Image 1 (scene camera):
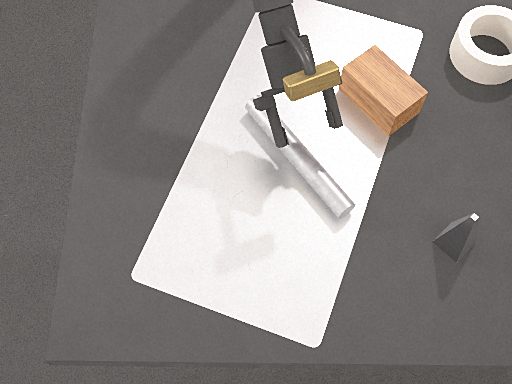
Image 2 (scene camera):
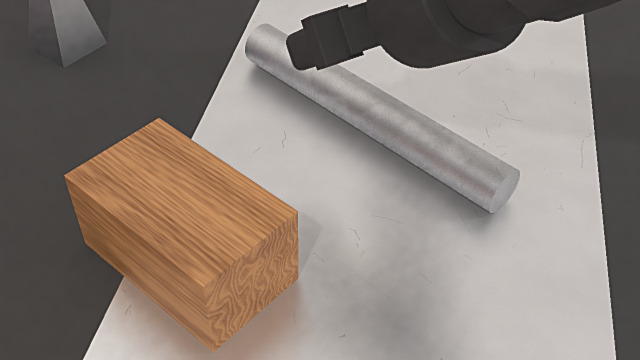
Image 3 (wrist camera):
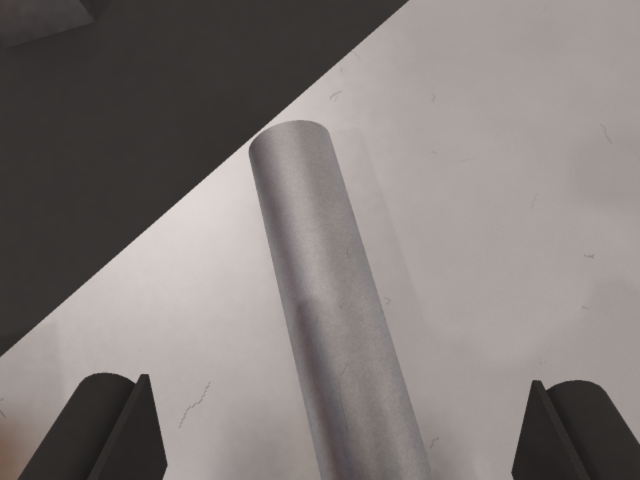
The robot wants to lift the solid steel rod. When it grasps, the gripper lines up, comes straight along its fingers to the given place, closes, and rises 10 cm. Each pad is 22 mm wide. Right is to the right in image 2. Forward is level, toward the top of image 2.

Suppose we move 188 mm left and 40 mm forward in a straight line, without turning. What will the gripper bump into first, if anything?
Nothing
